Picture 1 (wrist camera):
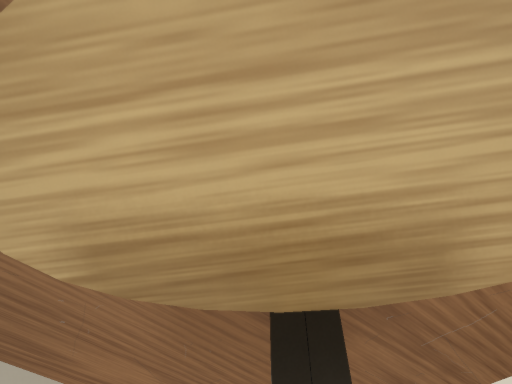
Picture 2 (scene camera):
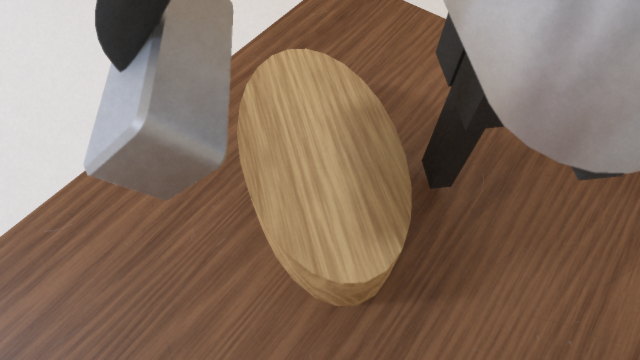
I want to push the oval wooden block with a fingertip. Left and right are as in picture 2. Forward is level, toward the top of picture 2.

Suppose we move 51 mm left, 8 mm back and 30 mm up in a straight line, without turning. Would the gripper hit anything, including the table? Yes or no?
Yes
